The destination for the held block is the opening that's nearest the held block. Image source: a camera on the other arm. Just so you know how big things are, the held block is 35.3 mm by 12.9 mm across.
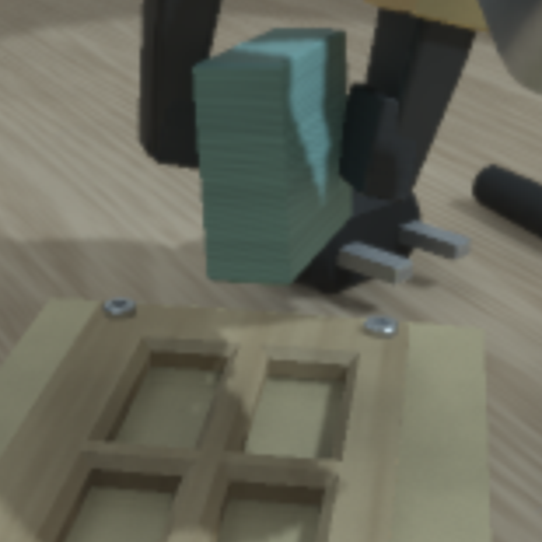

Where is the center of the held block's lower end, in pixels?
(284, 248)
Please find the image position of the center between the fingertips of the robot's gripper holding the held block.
(271, 170)
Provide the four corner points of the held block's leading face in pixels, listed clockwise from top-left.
(212, 281), (281, 217), (347, 220), (287, 285)
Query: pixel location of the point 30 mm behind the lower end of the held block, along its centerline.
(275, 63)
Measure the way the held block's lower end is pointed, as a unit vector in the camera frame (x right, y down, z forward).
[0.04, 0.88, 0.48]
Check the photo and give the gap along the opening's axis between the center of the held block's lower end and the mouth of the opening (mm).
29.5 mm
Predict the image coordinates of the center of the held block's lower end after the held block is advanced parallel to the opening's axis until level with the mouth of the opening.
(280, 411)
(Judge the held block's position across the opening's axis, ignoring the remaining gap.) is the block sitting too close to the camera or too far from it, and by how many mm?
too close to the camera, 5.5 mm
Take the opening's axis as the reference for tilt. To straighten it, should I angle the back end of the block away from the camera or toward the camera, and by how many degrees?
Toward the camera, 3 degrees
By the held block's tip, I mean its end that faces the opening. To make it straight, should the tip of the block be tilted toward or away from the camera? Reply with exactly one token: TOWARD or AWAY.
AWAY
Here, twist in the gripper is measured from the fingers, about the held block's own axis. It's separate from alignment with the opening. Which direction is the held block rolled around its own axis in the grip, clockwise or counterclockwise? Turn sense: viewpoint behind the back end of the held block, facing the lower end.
Clockwise
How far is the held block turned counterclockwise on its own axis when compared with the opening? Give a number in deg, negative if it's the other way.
-10
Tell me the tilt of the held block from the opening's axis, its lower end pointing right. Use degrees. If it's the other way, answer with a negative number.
+4
